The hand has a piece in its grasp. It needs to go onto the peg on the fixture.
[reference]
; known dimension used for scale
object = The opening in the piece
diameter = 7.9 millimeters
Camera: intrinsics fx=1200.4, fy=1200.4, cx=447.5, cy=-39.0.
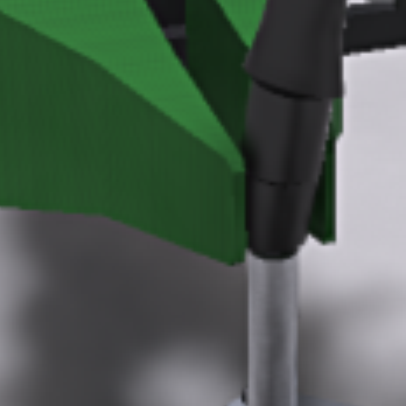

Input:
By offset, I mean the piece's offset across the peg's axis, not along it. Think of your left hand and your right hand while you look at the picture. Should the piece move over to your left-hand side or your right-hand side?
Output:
It should move over to the right-hand side.
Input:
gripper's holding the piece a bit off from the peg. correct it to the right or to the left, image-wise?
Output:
to the right
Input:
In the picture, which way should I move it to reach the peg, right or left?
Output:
right
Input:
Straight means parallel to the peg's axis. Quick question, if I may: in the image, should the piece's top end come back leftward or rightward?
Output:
It should come back 7° leftward.
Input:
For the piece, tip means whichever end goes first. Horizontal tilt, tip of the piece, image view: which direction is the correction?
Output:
Right
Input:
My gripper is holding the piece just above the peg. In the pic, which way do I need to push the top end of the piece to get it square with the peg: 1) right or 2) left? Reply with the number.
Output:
2
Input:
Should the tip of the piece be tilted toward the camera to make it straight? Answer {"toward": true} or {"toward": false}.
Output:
{"toward": true}
